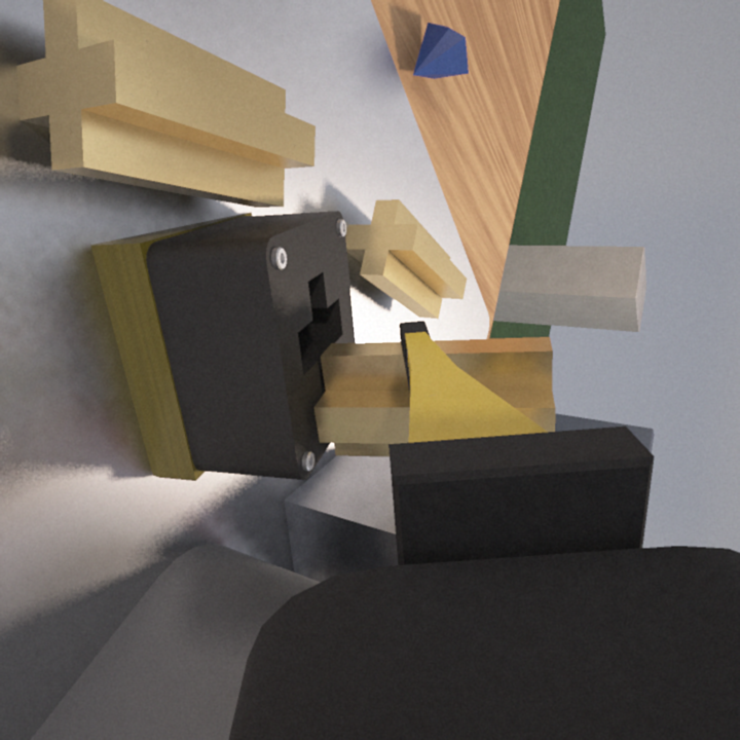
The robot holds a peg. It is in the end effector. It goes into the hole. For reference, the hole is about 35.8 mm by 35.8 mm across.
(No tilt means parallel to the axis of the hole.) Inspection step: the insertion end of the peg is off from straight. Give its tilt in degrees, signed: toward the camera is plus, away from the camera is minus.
2°
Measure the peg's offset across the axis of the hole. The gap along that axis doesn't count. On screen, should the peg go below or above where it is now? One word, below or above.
above
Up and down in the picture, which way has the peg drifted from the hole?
Down
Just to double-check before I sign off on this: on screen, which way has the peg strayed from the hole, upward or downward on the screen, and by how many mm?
Downward, 20.7 mm
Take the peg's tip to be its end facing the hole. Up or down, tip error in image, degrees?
Down 2°
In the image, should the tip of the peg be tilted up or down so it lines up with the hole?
up
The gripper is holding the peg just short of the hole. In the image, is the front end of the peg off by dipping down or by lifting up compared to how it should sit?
down
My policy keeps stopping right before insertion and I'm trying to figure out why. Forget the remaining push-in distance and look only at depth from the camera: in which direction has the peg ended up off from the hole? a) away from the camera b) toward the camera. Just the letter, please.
a
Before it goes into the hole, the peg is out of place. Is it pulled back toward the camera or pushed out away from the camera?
Pushed out
